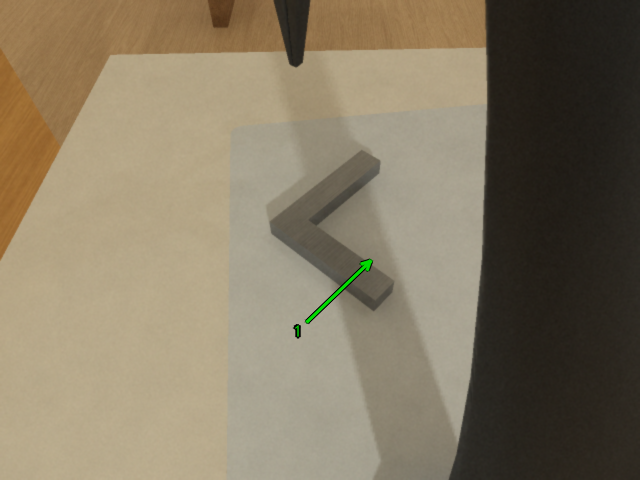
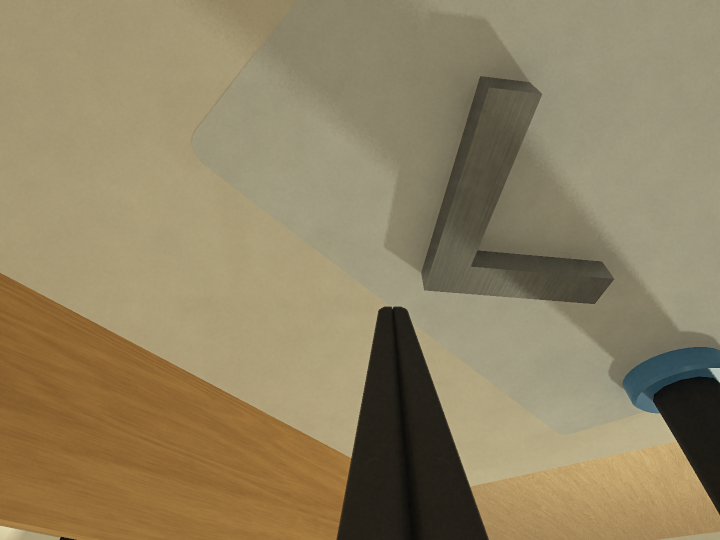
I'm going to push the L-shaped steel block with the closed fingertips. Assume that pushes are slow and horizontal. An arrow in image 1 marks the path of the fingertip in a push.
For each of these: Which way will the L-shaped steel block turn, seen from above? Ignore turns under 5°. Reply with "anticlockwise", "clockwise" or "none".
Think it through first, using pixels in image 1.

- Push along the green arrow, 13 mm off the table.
Center of mass: [332, 222]
Path: [307, 321] to [370, 261]
Looking along the push, its line passes 57 mm right of the center of mass.
Pushing on the right turns it counterclockwise.
Answer: anticlockwise
